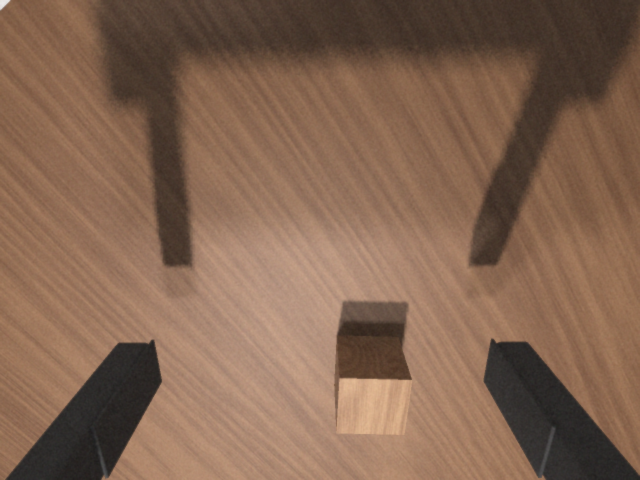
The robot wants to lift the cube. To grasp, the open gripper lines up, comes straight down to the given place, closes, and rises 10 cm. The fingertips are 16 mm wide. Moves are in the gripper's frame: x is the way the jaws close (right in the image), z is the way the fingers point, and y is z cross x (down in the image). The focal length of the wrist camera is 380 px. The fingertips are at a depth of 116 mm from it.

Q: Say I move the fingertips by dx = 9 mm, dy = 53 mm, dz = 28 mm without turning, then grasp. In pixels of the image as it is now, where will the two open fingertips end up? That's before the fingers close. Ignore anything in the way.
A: (225, 420) and (462, 419)

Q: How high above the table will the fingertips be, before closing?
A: 6 mm

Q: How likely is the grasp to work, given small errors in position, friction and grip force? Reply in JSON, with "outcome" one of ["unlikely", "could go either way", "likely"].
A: {"outcome": "unlikely"}

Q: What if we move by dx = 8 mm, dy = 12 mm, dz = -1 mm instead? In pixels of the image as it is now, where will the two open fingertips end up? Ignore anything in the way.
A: (186, 393) and (506, 393)
